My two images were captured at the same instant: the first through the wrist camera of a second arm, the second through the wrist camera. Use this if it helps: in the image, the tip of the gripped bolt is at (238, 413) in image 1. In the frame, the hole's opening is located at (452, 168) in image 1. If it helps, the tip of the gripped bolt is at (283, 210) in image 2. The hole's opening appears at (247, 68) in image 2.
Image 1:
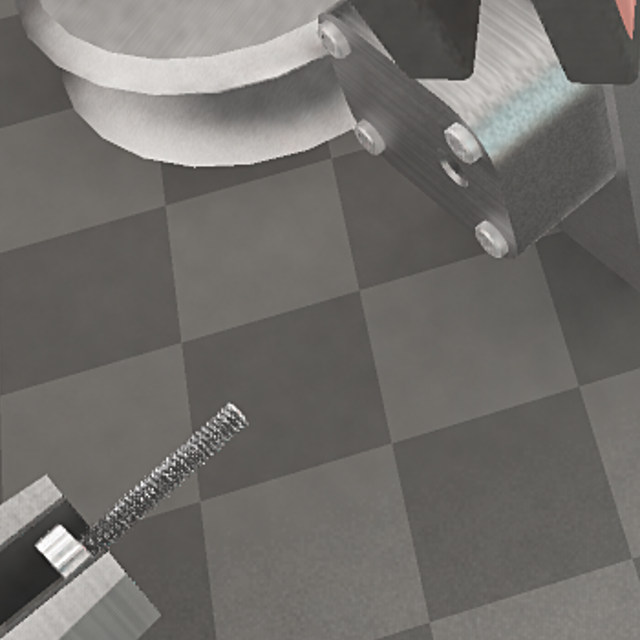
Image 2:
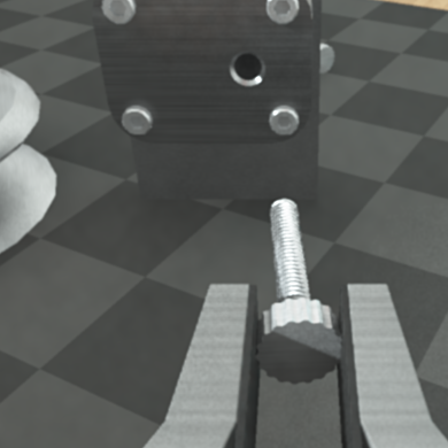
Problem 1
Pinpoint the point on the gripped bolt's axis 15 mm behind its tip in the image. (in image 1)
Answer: (149, 492)
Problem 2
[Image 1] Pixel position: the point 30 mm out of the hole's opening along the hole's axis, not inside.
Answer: (286, 296)
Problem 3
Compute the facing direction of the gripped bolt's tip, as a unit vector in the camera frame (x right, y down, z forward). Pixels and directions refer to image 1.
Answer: [0.66, -0.62, 0.42]
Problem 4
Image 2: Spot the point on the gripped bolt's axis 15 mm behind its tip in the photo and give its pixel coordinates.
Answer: (291, 273)
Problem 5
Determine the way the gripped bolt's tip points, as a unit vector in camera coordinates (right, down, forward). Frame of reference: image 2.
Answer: [-0.08, -0.59, 0.80]
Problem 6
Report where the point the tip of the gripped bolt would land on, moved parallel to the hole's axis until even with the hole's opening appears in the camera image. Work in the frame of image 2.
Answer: (287, 86)
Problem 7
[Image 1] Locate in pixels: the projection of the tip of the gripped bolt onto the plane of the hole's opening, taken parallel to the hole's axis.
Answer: (490, 211)
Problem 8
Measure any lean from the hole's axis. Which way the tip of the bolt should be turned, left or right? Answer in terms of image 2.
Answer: It should be turned to the right.
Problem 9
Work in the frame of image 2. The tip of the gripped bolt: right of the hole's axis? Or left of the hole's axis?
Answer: Right
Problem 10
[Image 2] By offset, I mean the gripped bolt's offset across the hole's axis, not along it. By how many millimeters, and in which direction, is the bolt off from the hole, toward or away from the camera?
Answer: 3 mm away from the camera
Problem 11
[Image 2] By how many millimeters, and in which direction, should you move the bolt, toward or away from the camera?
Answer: 3 mm toward the camera
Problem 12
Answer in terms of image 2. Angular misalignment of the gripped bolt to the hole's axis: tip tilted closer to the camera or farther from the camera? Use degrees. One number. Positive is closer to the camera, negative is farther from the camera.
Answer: -1
